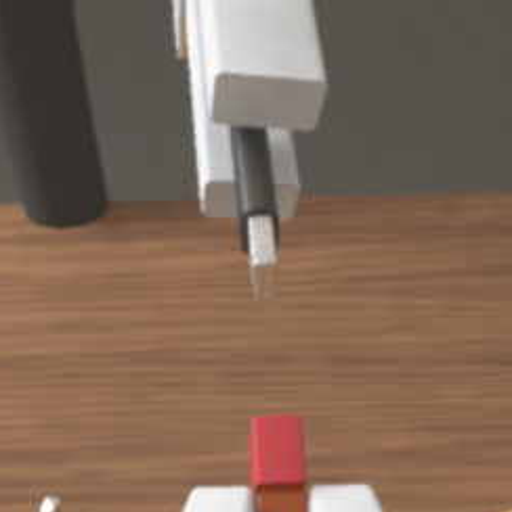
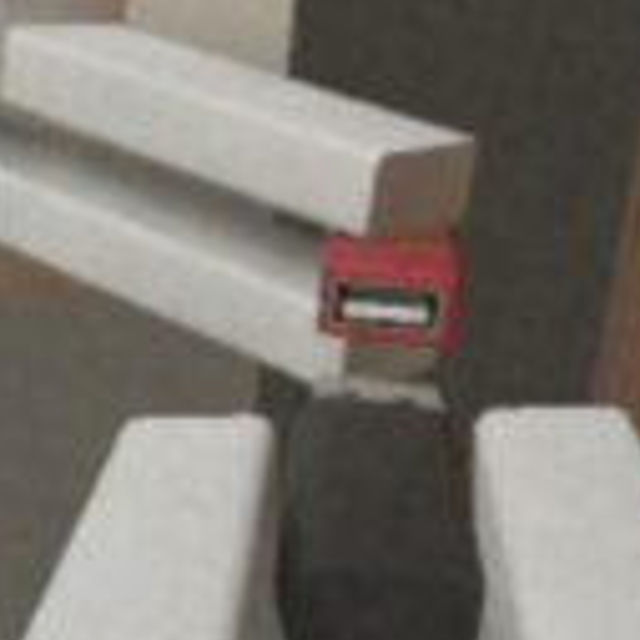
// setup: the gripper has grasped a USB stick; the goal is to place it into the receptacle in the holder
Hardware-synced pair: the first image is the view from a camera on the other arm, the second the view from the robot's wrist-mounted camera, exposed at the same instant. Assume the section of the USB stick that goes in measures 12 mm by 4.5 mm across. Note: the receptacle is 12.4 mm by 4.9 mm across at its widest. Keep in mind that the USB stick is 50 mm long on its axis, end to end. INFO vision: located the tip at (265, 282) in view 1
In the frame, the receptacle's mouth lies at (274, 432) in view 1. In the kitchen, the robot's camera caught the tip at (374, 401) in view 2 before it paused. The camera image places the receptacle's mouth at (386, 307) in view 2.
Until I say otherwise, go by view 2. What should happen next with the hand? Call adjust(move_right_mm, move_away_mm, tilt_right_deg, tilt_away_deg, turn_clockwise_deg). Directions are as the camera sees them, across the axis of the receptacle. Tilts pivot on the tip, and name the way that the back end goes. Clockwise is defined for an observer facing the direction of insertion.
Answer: adjust(1.0, -0.1, -1, 2, -2)

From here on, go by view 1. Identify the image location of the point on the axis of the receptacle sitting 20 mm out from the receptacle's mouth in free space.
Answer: (268, 342)

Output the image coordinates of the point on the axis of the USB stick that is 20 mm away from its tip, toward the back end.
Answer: (256, 206)

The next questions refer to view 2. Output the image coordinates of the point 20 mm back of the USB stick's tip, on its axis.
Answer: (376, 470)

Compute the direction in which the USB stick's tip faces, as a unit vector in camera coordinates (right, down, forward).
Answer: [-0.01, -0.30, 0.95]

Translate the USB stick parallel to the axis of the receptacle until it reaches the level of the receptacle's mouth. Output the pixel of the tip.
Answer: (377, 308)

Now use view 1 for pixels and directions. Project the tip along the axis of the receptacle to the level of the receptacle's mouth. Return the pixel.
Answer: (275, 430)

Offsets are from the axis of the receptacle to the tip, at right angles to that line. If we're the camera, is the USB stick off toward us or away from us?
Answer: toward us

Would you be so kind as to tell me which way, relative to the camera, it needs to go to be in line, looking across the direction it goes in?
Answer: Away from the camera
